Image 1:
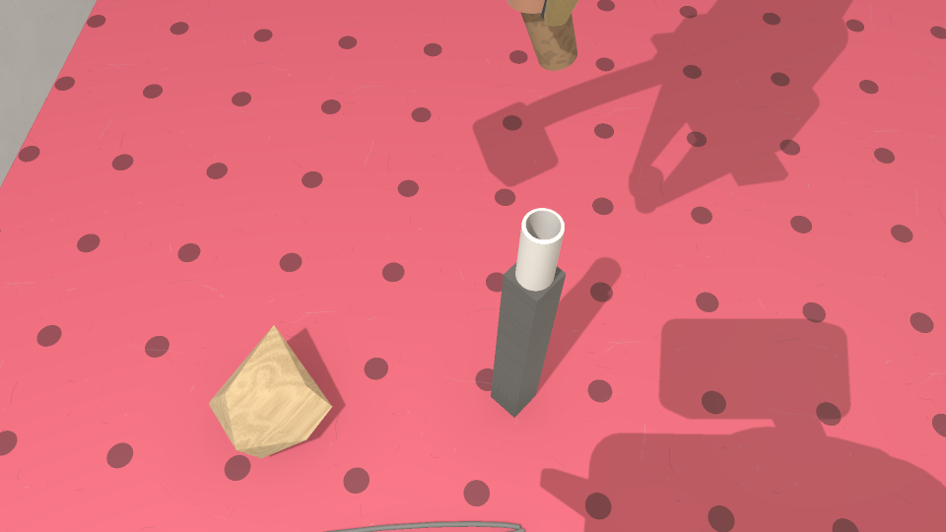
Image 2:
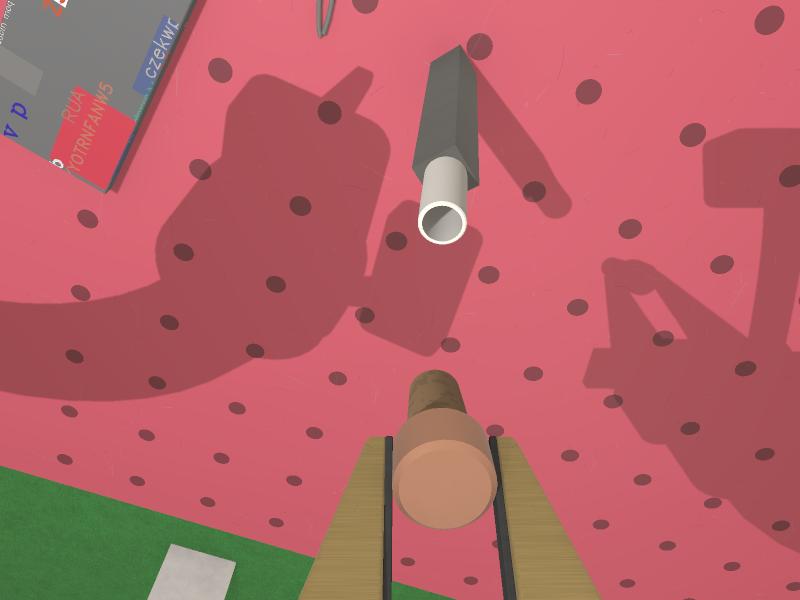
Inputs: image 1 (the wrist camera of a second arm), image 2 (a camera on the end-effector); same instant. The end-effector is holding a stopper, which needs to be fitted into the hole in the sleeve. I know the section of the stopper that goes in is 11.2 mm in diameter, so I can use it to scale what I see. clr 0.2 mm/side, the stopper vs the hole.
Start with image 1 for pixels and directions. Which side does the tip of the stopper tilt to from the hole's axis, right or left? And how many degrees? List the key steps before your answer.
Tip at (557,55)
10 mm back along its center line: (549,24)
If it were straight, that would be at (562,23)
The difference has a component of 12.6 px left
At about 4.34 px/mm, that's 12.6 / 4.34 = 2.9 mm
Its tail end leans asin(2.9 / 10) = 17° that way, so its tip points right
Answer: Right, 17°

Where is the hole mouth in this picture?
(543,225)

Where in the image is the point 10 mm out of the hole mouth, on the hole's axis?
(546,207)

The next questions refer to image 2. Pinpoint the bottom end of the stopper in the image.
(434,392)

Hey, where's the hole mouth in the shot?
(442,223)

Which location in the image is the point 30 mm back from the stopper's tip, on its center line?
(444,485)

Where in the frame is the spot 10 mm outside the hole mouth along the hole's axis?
(440,241)

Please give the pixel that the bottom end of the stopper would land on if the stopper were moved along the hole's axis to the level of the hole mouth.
(446,212)

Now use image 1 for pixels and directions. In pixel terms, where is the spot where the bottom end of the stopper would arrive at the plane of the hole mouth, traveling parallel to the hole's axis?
(531,224)

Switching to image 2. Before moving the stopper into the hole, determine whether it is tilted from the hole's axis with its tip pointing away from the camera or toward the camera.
Away
